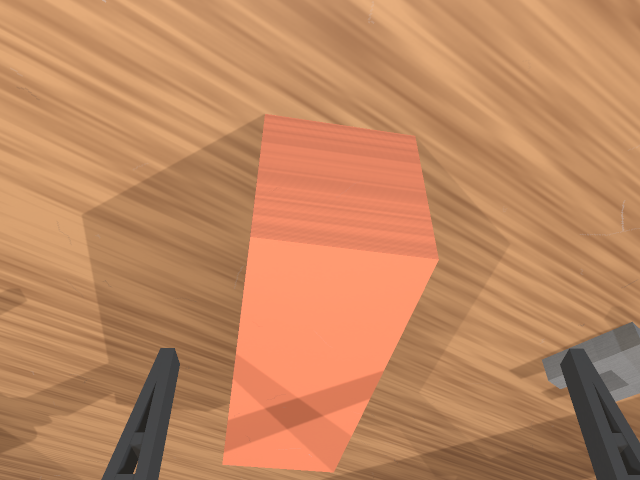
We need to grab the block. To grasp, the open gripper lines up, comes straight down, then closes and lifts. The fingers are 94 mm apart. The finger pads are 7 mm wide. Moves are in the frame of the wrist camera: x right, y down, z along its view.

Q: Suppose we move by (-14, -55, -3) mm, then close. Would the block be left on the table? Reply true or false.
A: true

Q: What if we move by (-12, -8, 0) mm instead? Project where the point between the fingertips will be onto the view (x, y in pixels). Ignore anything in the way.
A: (319, 323)

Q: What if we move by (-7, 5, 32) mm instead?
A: (338, 352)
